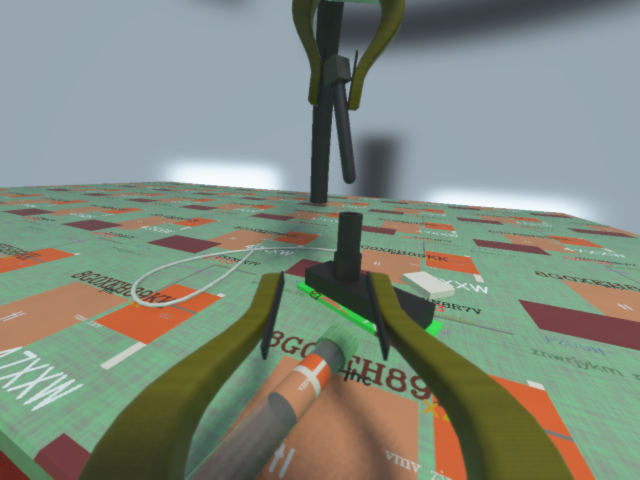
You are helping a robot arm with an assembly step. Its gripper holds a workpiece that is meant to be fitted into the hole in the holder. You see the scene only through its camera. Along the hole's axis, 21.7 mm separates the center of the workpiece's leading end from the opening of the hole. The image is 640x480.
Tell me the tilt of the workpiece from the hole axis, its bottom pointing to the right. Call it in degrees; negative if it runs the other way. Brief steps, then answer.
Bottom at [350, 183]
50 mm back along its center line: [340, 107]
If it were straight, that would be at [355, 105]
The difference has a component of 15.0 px to the left
At about 1.52 px/mm, that's 15.0 / 1.52 = 9.9 mm
Its top leans asin(9.9 / 50) = 11° that way, so its bottom points to the right
=> 11

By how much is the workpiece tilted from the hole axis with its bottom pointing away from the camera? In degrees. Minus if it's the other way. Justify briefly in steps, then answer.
If it were straight, the workpiece would be seen about 87° from end-on
It's seen about 89° from end-on
Its top leans 89 - 87 = 2° further from the camera, so its bottom points nearer to the camera
=> -2
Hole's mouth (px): [351, 213]
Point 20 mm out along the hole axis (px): [353, 186]
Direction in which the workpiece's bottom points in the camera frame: [0.15, 0.96, 0.24]
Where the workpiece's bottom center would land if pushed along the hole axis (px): [348, 213]
